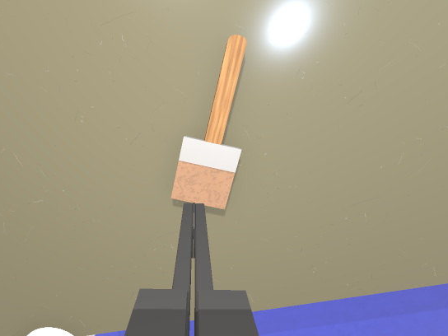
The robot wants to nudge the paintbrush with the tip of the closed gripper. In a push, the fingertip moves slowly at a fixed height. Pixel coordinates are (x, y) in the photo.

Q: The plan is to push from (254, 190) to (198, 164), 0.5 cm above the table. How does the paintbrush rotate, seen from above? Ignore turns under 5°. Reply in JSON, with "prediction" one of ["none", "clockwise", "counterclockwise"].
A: {"prediction": "clockwise"}
